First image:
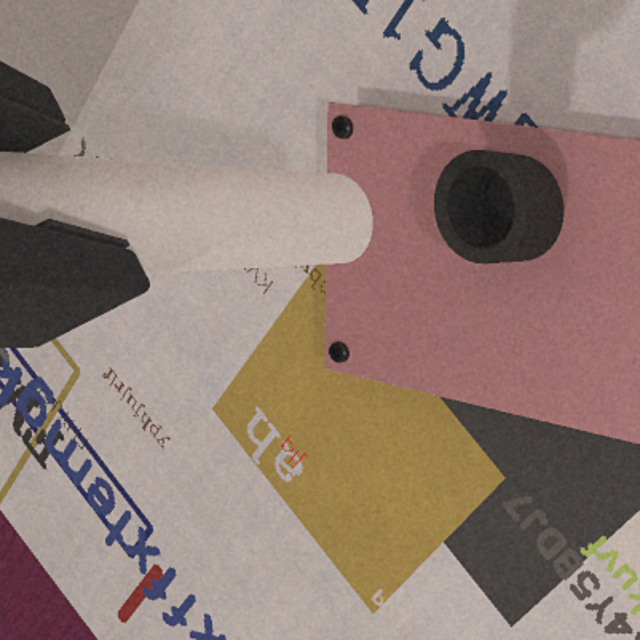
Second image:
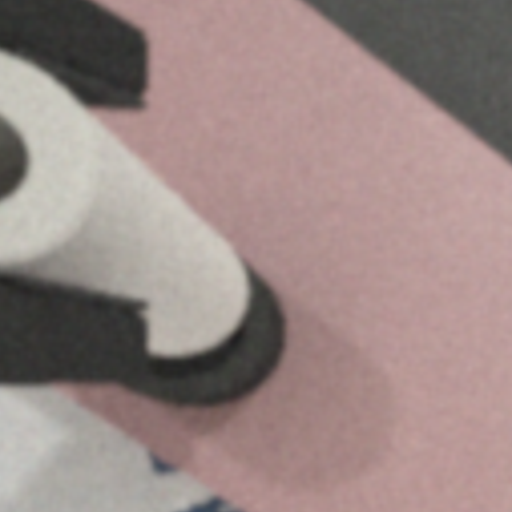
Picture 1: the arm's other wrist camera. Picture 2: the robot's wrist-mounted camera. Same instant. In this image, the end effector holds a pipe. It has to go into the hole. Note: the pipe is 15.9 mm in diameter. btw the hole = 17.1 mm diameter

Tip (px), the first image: (337, 218)
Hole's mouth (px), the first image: (478, 207)
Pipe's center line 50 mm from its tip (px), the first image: (55, 216)
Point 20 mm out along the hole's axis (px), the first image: (415, 205)
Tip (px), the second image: (168, 286)
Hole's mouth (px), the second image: (174, 316)
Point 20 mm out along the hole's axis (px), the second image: (142, 298)
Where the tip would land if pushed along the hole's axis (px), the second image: (220, 319)
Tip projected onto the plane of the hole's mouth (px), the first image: (460, 219)
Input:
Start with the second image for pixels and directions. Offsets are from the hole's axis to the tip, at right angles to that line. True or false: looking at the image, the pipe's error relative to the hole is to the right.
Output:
True
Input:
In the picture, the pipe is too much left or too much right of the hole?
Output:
Too much right
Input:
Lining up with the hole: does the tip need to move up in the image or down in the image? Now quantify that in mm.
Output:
0 mm
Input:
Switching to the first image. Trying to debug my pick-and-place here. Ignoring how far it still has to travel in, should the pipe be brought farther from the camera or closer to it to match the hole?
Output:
Closer
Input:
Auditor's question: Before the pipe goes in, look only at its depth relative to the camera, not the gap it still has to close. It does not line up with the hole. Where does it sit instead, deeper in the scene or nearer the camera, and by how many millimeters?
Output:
Deeper in the scene, 5 mm
